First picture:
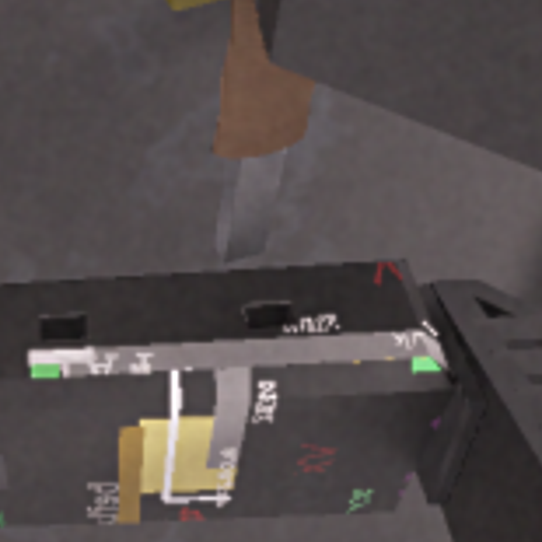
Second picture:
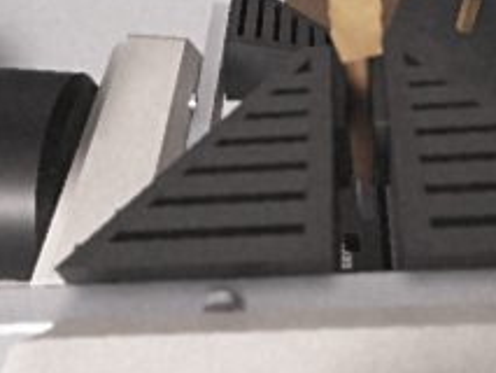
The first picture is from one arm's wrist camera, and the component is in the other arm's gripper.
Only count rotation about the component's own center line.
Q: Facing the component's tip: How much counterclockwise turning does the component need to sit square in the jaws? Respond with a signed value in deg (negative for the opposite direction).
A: +15

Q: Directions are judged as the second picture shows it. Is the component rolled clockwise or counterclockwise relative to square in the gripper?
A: Counterclockwise
